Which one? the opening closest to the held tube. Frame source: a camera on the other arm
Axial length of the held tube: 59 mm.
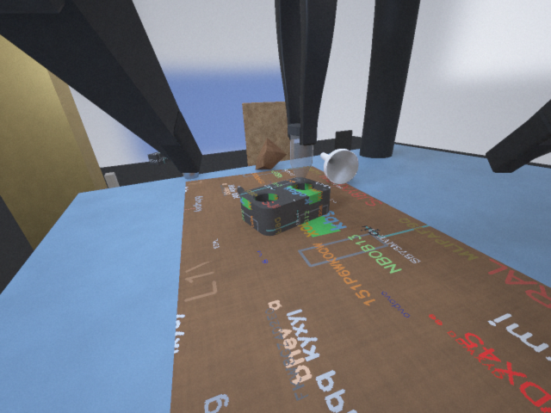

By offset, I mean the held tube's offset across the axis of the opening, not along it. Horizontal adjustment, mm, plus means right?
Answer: 3.1 mm
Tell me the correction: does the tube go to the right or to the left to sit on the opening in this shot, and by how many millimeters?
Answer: To the right, 3.1 millimeters
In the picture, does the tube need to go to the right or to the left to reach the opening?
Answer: It needs to go to the right.
